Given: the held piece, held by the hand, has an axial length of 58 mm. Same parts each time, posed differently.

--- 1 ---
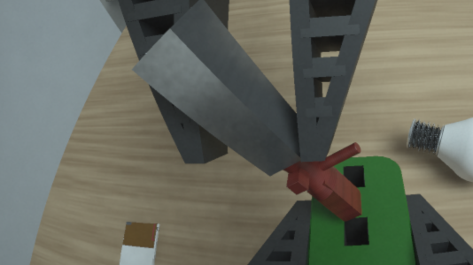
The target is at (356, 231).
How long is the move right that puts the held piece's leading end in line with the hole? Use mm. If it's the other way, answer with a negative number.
0
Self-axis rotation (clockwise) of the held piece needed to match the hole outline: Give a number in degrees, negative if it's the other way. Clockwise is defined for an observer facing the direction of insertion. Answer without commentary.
0
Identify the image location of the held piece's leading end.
(353, 207)
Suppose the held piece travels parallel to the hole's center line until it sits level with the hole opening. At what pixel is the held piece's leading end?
(354, 213)

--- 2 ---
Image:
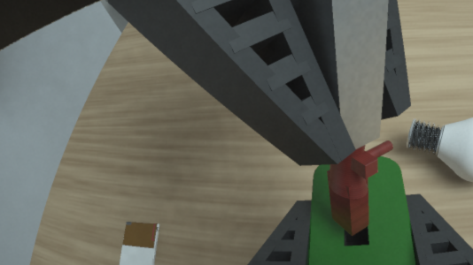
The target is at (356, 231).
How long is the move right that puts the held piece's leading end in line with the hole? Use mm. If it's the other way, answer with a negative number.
+1
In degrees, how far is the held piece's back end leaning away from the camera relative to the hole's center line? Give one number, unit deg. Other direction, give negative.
+10
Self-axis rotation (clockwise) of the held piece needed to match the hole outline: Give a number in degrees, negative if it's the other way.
+38
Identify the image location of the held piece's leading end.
(350, 223)
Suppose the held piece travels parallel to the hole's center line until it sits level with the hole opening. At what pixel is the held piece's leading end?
(351, 233)

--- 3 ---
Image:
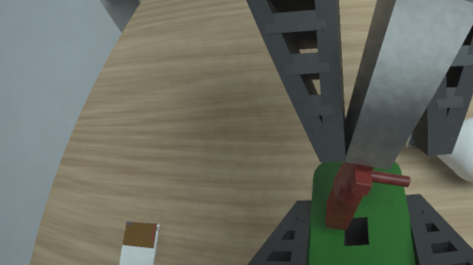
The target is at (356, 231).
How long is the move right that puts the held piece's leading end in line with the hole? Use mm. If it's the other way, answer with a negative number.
+5
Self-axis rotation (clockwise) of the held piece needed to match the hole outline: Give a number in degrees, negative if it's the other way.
0
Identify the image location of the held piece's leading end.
(335, 218)
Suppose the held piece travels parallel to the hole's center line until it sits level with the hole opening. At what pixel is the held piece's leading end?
(336, 224)

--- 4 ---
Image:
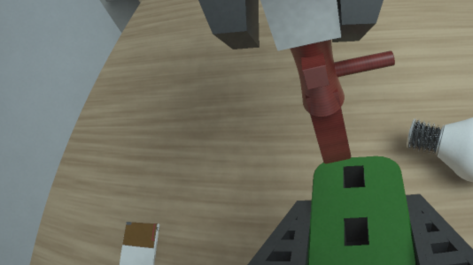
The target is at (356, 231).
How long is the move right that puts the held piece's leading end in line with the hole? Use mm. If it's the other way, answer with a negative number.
+3
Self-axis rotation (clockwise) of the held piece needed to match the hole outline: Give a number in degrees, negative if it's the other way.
+8
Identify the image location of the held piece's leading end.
(335, 149)
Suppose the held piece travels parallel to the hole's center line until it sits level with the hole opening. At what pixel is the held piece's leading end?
(344, 232)

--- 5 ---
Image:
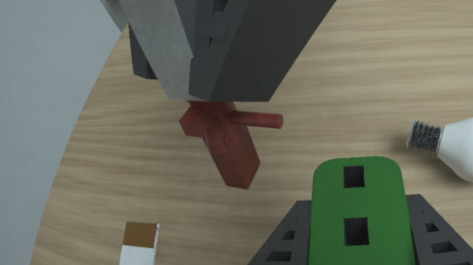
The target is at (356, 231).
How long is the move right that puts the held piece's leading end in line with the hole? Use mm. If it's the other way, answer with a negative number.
+21
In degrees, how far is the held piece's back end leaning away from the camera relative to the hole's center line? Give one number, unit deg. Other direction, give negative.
-2
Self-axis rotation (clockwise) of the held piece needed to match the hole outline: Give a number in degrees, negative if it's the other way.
-13
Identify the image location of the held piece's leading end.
(244, 176)
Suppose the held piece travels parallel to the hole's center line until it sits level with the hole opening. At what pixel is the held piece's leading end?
(266, 231)

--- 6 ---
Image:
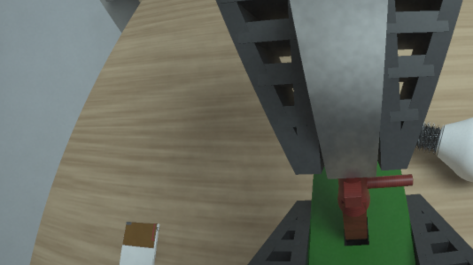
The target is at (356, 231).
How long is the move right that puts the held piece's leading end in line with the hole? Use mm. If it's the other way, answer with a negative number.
0
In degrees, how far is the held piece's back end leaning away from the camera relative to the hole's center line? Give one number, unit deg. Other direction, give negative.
0
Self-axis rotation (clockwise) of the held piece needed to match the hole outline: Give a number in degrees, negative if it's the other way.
0
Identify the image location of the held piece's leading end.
(355, 227)
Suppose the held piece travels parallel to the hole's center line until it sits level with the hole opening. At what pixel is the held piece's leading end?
(356, 231)

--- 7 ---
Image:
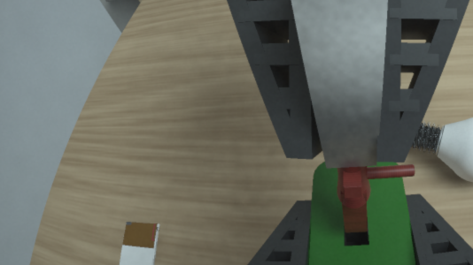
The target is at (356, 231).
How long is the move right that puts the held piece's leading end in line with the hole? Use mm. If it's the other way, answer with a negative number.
0
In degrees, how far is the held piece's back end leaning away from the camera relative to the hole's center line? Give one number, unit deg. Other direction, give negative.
0
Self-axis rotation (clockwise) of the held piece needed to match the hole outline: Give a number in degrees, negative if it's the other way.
0
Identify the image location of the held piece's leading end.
(355, 220)
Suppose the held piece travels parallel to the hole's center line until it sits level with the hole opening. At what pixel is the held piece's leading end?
(356, 231)

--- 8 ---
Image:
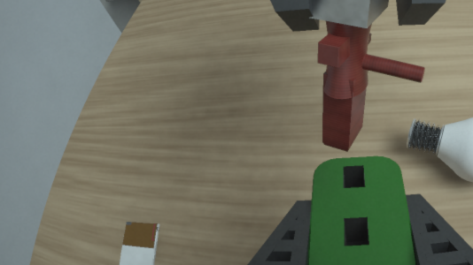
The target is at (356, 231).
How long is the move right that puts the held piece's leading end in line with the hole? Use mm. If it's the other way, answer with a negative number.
+1
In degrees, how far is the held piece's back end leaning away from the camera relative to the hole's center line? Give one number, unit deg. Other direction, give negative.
+1
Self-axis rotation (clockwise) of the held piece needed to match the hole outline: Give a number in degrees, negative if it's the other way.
-22
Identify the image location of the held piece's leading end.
(342, 137)
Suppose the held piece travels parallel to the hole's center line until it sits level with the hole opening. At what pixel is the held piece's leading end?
(350, 227)
